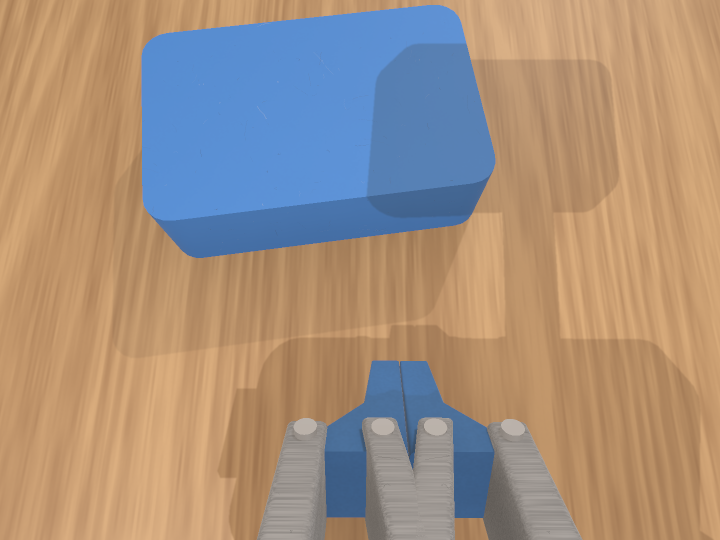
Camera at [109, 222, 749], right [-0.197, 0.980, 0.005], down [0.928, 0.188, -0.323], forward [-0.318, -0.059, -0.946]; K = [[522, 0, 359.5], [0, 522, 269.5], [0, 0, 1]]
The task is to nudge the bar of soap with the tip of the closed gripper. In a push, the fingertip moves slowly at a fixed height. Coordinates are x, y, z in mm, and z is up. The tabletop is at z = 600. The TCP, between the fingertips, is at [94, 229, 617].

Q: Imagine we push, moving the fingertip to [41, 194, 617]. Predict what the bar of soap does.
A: It slides, and turns clockwise by about 10° (seen from above).
